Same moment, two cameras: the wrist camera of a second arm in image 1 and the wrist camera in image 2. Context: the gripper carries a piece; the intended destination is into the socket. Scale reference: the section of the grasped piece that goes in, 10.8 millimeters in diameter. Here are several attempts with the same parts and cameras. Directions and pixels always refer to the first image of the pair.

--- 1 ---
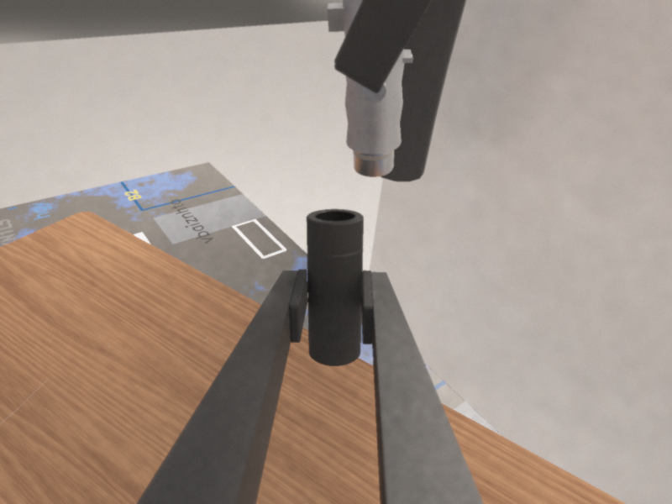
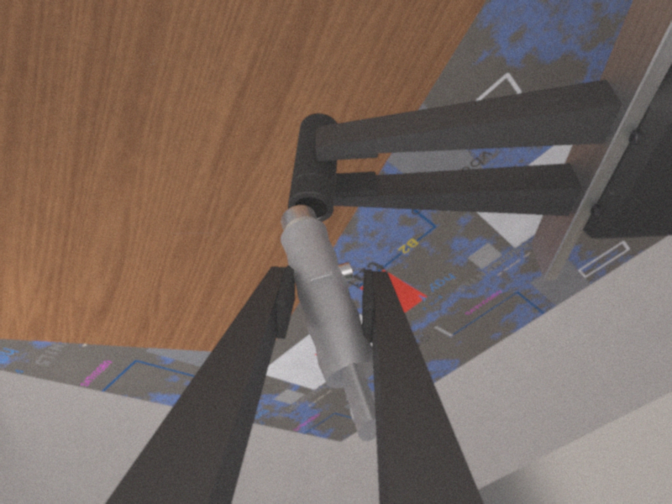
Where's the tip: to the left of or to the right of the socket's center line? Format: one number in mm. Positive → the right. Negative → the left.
10.2
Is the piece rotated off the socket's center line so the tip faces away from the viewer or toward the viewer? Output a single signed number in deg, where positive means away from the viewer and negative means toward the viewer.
20
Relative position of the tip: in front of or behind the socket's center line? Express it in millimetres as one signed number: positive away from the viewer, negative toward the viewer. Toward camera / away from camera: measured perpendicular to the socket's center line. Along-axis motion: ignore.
2.0
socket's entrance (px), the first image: [335, 215]
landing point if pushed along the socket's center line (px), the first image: [371, 214]
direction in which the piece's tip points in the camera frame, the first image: [0.04, 0.77, 0.63]

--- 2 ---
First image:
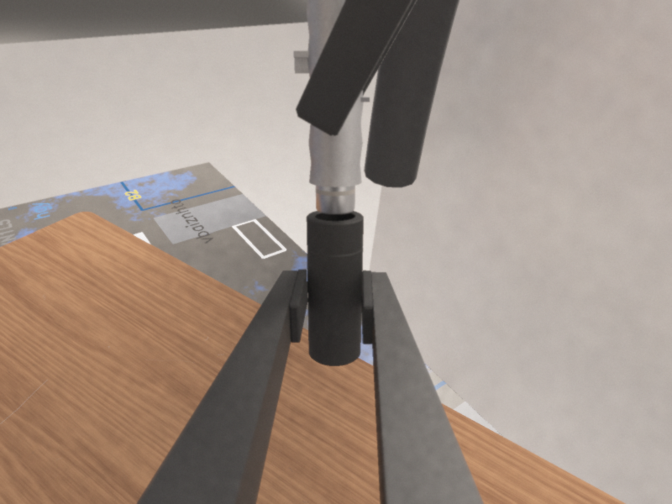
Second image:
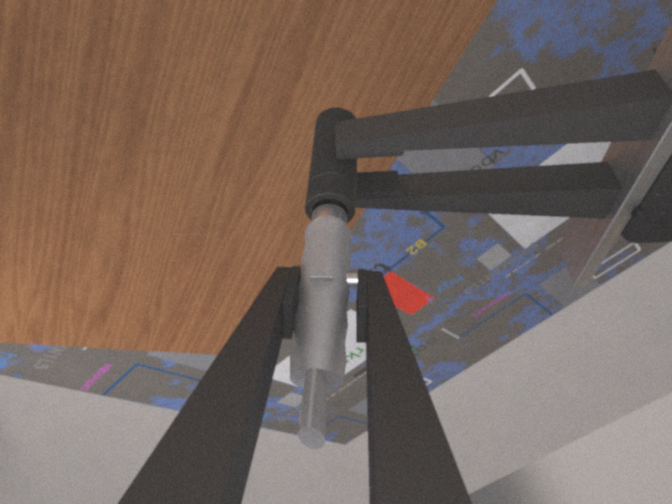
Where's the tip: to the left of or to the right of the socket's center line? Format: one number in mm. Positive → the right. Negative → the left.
0.1
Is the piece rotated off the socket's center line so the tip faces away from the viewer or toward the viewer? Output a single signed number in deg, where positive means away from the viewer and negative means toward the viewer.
0
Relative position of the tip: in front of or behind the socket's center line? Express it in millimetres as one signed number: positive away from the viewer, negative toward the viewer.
0.0
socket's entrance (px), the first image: [335, 215]
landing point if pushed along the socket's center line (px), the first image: [335, 215]
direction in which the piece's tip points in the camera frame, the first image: [0.00, 0.94, 0.33]

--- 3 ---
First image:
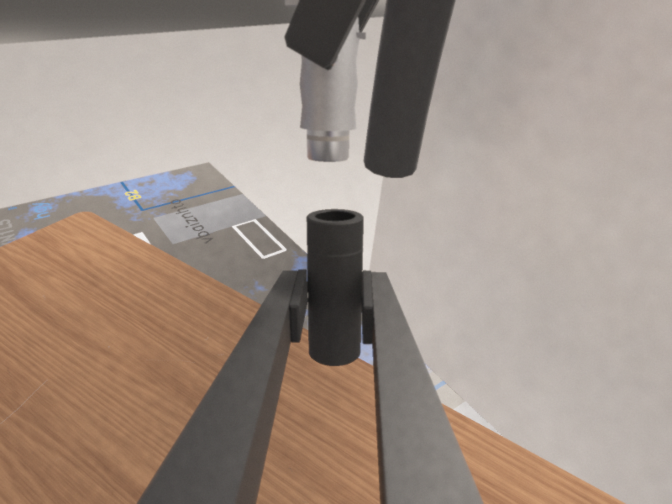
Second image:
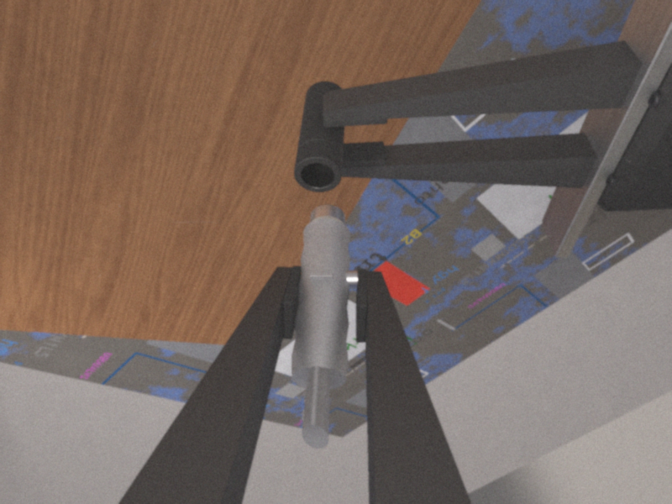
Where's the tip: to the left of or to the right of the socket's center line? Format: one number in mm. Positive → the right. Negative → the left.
-1.9
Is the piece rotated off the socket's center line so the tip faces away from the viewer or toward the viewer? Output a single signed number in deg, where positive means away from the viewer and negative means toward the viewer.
1
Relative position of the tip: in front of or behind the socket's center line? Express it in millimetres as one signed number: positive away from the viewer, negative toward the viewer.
-4.2
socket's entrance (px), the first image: [335, 215]
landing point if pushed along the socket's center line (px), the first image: [328, 219]
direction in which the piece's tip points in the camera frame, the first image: [-0.02, 0.94, 0.35]

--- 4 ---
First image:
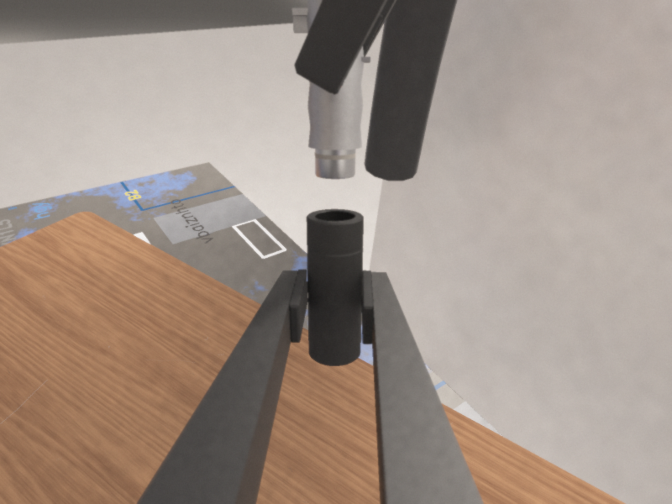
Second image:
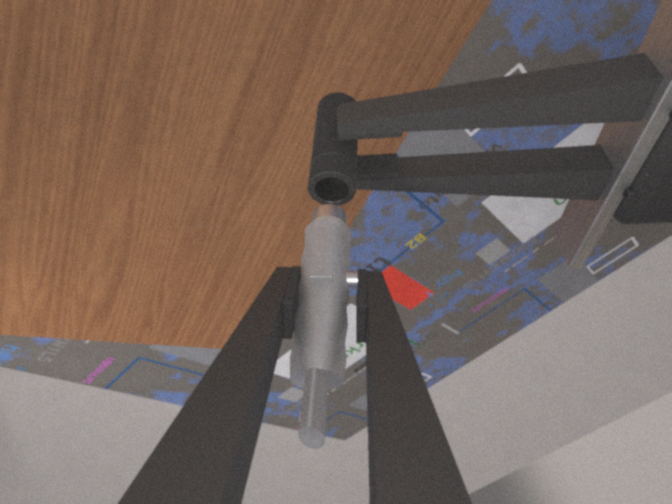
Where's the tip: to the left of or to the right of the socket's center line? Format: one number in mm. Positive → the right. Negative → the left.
0.0
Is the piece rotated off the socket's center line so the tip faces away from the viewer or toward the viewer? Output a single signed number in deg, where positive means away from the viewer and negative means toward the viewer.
0
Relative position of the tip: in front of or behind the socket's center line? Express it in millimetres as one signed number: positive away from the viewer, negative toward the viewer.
0.0
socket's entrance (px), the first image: [335, 215]
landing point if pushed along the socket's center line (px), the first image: [335, 215]
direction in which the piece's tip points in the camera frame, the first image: [0.00, 0.94, 0.33]

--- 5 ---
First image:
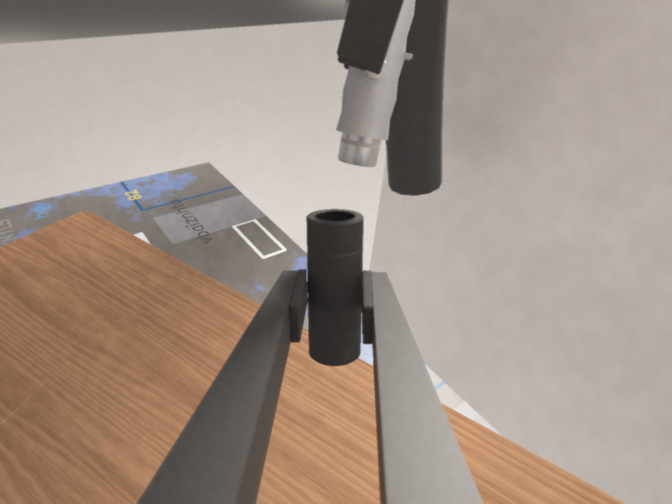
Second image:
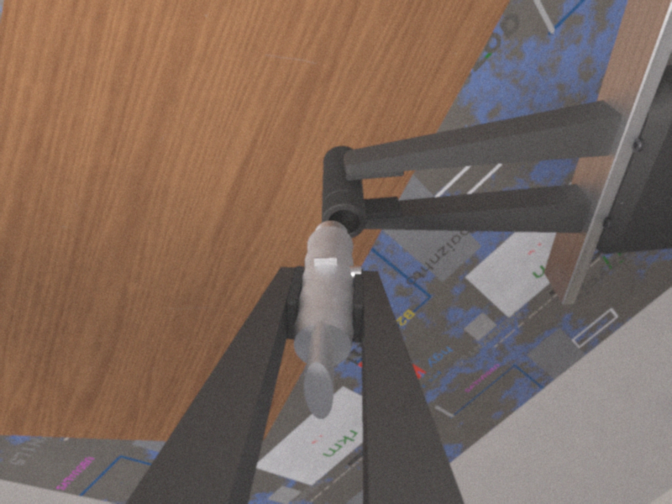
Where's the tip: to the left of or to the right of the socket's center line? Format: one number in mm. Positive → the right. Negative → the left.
5.8
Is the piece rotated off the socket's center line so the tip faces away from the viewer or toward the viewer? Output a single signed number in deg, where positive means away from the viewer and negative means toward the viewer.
-1
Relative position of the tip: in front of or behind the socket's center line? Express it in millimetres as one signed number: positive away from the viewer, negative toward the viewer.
4.0
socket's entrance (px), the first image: [335, 215]
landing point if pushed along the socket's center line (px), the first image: [355, 212]
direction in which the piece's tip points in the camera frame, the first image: [-0.18, 0.94, 0.31]

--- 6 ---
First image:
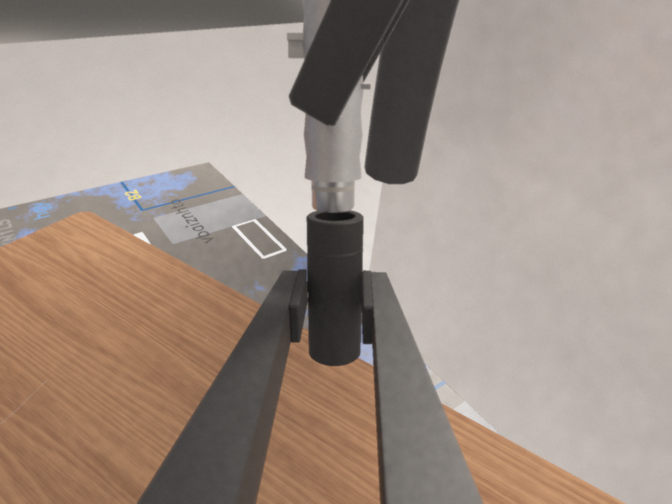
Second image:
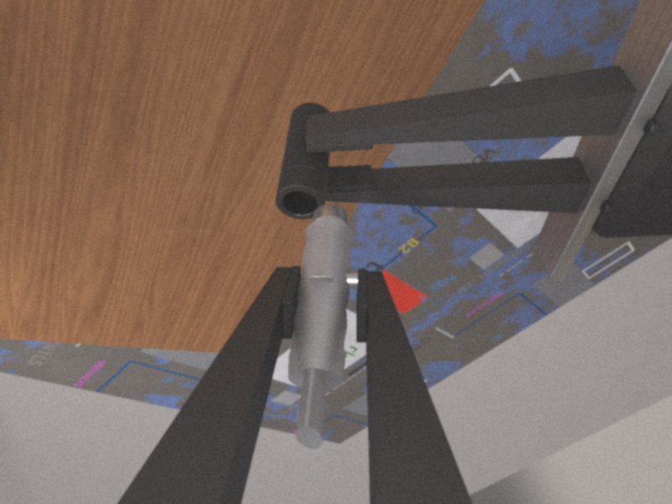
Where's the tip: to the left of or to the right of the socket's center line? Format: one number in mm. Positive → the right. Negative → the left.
-0.6
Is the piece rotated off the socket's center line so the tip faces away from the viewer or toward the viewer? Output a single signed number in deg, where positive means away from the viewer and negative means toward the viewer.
-1
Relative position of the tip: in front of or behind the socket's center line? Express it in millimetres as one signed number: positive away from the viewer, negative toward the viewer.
-10.2
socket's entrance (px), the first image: [335, 215]
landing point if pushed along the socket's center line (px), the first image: [332, 226]
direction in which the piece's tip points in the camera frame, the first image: [0.00, 0.95, 0.32]
